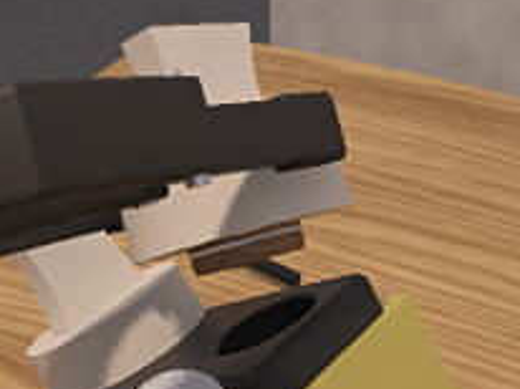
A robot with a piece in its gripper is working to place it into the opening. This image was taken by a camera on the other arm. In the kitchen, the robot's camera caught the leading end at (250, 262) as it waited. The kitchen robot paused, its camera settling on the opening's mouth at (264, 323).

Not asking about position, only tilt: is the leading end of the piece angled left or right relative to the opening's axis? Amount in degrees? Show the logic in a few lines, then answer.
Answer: Leading end at (250, 262)
50 mm back along its center line: (198, 76)
If it were straight, that would be at (154, 90)
The difference has a component of 46.9 px right
At about 4.04 px/mm, that's 46.9 / 4.04 = 11.6 mm
Its rear end leans asin(11.6 / 50) = 13° that way, so its leading end points left
=> 13° left
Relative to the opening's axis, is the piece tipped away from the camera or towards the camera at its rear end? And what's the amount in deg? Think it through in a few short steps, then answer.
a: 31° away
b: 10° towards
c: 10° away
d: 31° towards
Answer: If it were straight, the piece would be seen about 79° from end-on
It's seen about 89° from end-on
Its rear end leans 89 - 79 = 10° away from the camera, so its leading end points towards the camera
=> c
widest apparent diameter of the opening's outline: 111 px
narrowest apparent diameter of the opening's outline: 29 px
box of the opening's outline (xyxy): [216, 294, 314, 353]
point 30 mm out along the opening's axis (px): (210, 225)
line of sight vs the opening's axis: 75°
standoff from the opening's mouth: 17.6 mm
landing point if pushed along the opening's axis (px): (283, 320)
